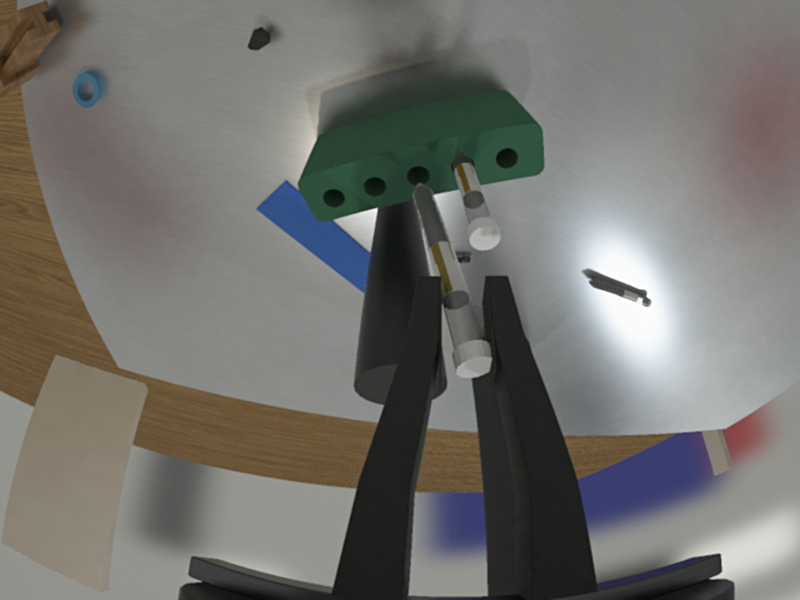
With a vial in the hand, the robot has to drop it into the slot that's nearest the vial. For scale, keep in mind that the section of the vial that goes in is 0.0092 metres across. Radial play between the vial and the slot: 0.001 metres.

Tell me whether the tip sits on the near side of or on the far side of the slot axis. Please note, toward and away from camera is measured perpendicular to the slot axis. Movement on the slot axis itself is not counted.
Far side
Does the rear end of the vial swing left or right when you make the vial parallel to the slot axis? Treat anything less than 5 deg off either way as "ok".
Left
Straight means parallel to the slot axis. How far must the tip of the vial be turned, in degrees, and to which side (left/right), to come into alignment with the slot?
6.3 degrees, right
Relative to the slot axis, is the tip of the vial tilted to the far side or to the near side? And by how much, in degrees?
Far side, 0.3 deg
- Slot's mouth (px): [418, 176]
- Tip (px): [419, 185]
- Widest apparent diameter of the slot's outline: 23 px
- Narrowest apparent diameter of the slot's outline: 20 px
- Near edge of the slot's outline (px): [417, 166]
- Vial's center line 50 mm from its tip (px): [441, 253]
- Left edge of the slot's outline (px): [406, 177]
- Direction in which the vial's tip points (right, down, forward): [-0.13, -0.76, 0.64]
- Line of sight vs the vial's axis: 31.4 deg
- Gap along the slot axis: 6 mm
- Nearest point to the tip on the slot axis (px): [419, 182]
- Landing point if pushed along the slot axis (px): [418, 178]
